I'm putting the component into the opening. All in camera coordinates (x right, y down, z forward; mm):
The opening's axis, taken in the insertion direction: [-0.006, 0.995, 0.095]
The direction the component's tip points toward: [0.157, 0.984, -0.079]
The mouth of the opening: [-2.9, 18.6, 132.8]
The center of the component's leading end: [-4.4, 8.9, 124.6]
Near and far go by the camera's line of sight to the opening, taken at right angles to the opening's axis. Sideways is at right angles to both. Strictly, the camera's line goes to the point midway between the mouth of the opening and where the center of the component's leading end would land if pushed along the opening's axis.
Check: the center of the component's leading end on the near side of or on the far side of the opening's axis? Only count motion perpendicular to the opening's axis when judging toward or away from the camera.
near side
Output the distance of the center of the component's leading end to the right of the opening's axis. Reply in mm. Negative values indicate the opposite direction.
-1.8
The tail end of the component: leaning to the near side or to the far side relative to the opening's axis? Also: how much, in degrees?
10 deg to the far side
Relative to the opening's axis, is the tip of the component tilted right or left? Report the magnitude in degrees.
9 deg right
